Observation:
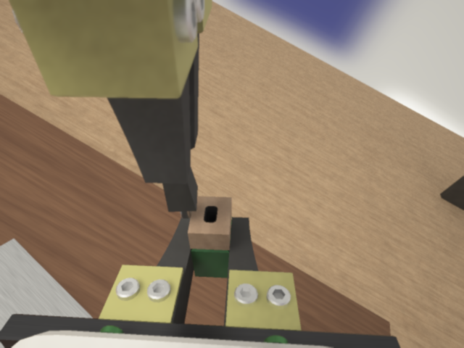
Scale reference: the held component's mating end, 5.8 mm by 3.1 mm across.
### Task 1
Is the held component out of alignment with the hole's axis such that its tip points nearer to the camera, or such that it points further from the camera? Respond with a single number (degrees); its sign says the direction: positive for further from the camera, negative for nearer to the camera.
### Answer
10
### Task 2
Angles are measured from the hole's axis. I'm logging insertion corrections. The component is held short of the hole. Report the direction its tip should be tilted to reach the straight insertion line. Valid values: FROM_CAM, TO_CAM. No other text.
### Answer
TO_CAM
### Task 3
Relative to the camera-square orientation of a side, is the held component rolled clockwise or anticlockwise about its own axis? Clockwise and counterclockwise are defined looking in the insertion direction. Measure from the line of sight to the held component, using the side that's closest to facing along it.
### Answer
clockwise
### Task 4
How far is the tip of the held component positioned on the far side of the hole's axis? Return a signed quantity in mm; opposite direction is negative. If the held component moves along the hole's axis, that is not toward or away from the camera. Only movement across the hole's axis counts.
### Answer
1
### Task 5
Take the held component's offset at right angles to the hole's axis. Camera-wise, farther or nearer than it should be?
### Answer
Farther
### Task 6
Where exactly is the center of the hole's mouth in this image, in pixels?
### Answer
[210, 214]
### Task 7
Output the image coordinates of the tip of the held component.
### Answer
[187, 210]
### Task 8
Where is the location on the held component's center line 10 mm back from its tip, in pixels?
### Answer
[181, 192]
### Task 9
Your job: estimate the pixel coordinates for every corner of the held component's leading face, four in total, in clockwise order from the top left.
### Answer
[183, 203], [192, 203], [191, 218], [181, 218]
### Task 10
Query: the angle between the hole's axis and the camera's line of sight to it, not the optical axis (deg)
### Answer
40°
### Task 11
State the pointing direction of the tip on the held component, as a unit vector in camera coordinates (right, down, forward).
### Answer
[0.04, 0.61, 0.79]
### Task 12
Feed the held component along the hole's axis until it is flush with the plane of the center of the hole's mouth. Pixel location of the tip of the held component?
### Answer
[187, 213]
